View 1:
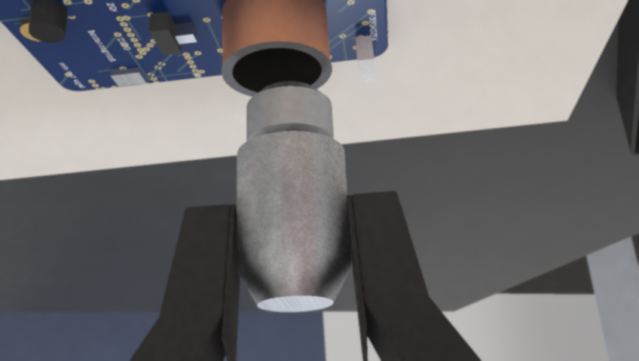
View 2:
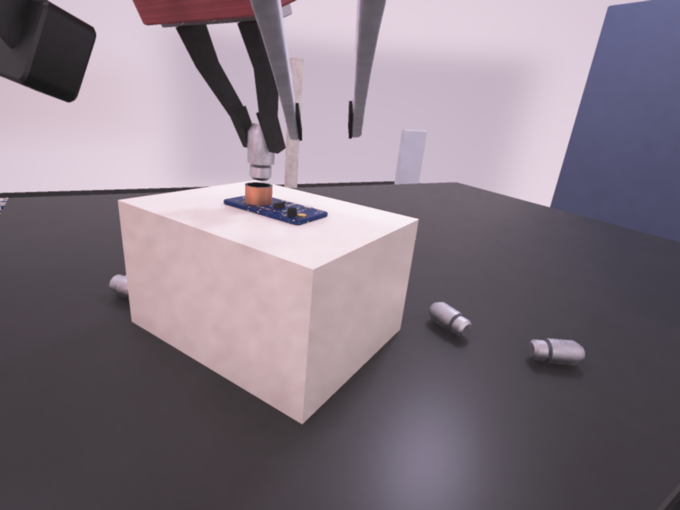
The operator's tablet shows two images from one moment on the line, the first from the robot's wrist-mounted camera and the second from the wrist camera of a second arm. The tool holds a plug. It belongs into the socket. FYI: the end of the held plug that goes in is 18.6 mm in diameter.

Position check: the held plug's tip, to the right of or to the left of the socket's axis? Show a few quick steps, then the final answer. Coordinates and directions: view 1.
Tip at (289, 96), socket at (277, 72)
Gap along the axis ≈ 4.2 mm
Pushed straight in, it lands at (288, 79)
Its miss has a component of 10.5 px to the right
Scale that way ≈ 4.58 px/mm
Offset = 10.5 / 4.58 = 2.3 mm
So: Right
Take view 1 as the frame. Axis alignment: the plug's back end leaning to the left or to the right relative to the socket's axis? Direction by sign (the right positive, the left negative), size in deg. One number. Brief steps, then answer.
Tip at (289, 96)
30 mm back along its center line: (293, 226)
If it were straight, that would be at (296, 226)
The difference has a component of 3.0 px to the left
At about 4.94 px/mm, that's 3.0 / 4.94 = 0.6 mm
Its back end leans asin(0.6 / 30) = 1° that way, so its tip points to the right
So: -1
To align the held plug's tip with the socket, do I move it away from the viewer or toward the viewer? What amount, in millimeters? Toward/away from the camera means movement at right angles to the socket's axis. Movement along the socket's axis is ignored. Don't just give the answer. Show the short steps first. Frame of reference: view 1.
View 1: tip at (289, 96), socket at (277, 72)
View 2: tip at (260, 179), socket at (258, 184)
Let g be the gap along the axis, d the offset away from view 1's camera, and s the offset to the right in view 1
s ≈ 2.3 mm
In view 1 it looks 5.3 mm out along the axis: 0.86 g + 0.52 d = 5.3
In view 2 it looks 1.2 mm across the axis (right is positive): 0.78 d - 0.62 s = 1.2
Solving: g = 4.1 mm, d = 3.4 mm
So: Toward, 3.4 mm
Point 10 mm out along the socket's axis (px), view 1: (279, 113)
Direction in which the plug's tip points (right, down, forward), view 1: [-0.04, -0.93, 0.37]
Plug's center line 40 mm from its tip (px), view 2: (261, 131)
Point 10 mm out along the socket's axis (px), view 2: (259, 173)
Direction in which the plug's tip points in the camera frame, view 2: [-0.10, 0.92, 0.37]
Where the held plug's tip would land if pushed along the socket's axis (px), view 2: (260, 184)
